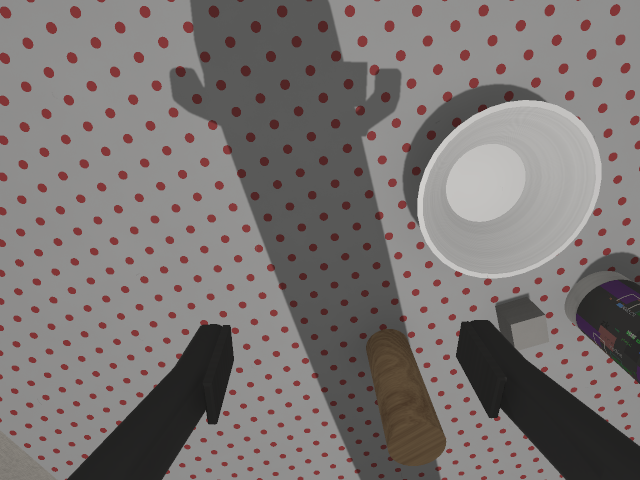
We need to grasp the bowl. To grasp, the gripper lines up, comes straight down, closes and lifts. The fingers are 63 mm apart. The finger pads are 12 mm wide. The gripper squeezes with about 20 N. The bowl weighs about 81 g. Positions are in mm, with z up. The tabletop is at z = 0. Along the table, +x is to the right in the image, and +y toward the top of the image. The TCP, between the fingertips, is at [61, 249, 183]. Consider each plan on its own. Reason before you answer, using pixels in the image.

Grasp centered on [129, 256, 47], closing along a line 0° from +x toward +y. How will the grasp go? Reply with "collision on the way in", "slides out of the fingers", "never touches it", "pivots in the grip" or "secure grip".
Open fingertips: [384, 188] and [487, 188]
Their height above the table: 47 mm
Way in: clear.
Between the pads: nothing. They close 9 mm short of it.
Answer: never touches it

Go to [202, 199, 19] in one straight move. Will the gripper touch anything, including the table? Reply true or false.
Path of the gripper's tip: [346, 340] to [514, 254]
Height above the table: 183 mm to 19 mm
After 196 mm, a finger hits the bowl at [458, 266].
Answer: true

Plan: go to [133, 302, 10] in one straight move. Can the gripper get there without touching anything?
Path of the gripper's tip: [346, 340] to [433, 105]
Height above the table: 183 mm to 10 mm
After 164 mm, a finger hits the bowl at [480, 119].
Answer: No
